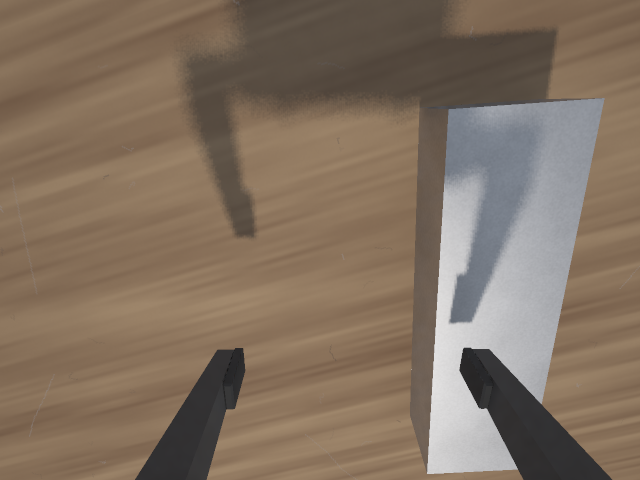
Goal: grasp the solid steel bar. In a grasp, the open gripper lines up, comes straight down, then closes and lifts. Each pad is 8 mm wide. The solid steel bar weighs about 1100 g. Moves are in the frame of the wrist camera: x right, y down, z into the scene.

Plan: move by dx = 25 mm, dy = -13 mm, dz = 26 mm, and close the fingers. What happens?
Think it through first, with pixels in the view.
Open fingertips: [327, 297] and [499, 297]
Their height above the table: 11 mm
Way in: a finger hits the solid steel bar at [532, 314].
Answer: A finger hits the solid steel bar on the way in.

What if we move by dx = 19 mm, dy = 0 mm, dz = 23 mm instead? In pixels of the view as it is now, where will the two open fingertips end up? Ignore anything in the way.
[311, 337] and [487, 336]

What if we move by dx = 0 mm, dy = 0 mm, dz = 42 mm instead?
[266, 324] and [420, 324]

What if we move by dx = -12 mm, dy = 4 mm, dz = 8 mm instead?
[213, 364] and [413, 364]
